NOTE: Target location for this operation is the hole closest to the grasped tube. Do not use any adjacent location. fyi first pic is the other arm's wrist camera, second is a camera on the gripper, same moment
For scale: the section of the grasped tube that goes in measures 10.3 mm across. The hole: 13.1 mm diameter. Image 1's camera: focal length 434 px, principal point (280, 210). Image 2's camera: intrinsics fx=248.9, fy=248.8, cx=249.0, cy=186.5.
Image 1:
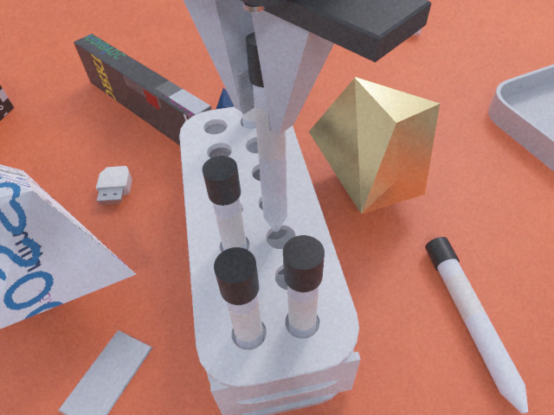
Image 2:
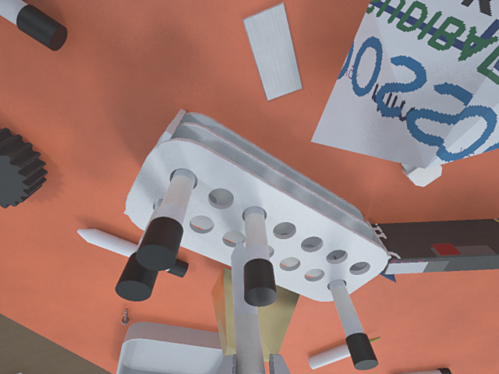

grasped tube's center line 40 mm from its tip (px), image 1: (272, 156)
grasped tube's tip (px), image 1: (276, 229)
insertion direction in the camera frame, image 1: [0.03, 0.64, 0.77]
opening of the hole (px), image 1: (281, 236)
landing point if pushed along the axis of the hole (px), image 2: (239, 239)
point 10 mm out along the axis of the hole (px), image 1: (280, 222)

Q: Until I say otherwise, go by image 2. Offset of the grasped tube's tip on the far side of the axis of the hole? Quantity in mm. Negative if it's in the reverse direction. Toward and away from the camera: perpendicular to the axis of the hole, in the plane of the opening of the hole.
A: 0

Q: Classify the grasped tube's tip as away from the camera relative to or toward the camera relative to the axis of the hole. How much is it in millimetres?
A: 0 mm

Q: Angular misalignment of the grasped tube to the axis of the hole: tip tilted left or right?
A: left
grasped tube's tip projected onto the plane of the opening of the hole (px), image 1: (276, 232)
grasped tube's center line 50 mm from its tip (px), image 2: (248, 340)
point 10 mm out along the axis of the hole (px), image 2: (233, 252)

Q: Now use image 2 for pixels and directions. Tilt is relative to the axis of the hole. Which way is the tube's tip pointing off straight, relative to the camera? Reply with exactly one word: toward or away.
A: toward
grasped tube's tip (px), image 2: (239, 242)
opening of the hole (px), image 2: (233, 239)
